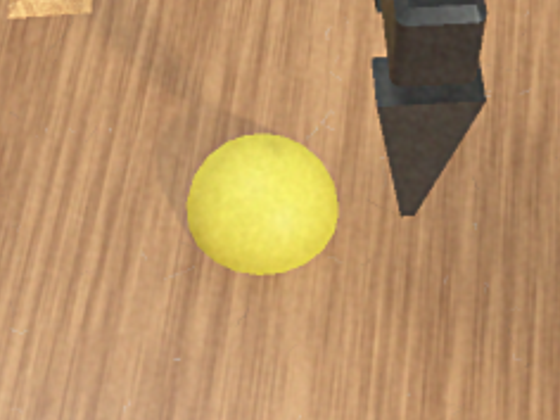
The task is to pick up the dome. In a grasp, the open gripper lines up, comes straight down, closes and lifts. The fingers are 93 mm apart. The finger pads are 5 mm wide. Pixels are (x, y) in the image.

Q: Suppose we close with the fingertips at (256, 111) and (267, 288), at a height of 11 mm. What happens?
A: It's held firmly, and lifts cleanly.
